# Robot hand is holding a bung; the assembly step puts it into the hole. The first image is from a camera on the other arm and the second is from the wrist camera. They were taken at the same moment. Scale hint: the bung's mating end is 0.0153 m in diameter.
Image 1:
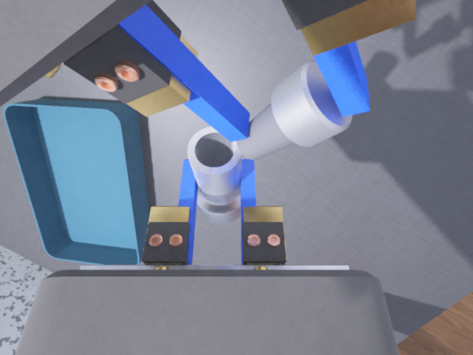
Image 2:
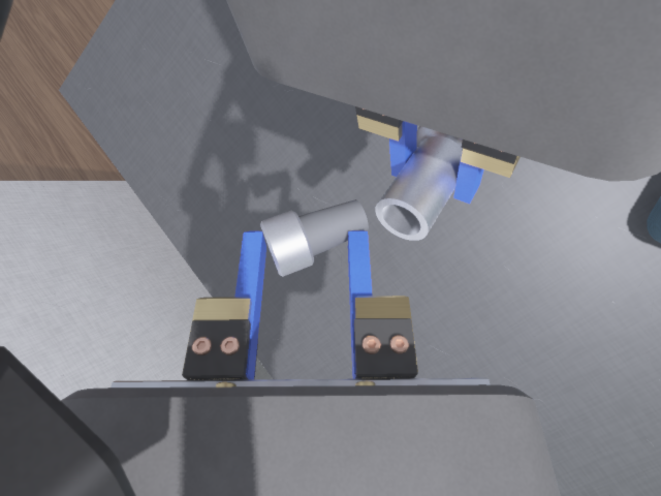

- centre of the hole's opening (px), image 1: [214, 149]
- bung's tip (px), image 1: [250, 144]
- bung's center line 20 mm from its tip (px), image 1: [288, 120]
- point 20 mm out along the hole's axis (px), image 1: [210, 120]
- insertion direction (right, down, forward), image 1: [0.00, 0.39, 0.92]
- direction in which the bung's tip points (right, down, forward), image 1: [-0.57, 0.29, 0.77]
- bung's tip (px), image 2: [361, 215]
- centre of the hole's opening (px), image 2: [400, 220]
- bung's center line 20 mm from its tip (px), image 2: [311, 234]
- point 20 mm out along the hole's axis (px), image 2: [374, 260]
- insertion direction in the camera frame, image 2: [0.54, -0.73, 0.42]
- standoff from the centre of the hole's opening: 5.4 mm
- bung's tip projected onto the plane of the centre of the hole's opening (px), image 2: [368, 205]
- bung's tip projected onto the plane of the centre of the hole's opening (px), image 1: [249, 150]
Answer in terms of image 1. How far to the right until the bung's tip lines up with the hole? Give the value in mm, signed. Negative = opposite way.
-13.8
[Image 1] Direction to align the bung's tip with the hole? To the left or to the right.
left
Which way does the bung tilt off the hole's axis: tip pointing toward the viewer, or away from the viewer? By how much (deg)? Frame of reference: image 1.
4° away
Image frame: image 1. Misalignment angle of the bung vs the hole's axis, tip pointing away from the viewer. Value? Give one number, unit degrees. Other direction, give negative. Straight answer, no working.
4
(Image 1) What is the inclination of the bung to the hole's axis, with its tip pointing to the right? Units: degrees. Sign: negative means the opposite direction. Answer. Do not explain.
-35
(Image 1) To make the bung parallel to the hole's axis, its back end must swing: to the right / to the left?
left
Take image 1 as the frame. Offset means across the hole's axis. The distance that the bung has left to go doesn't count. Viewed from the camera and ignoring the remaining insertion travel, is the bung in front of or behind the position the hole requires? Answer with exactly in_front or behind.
in_front
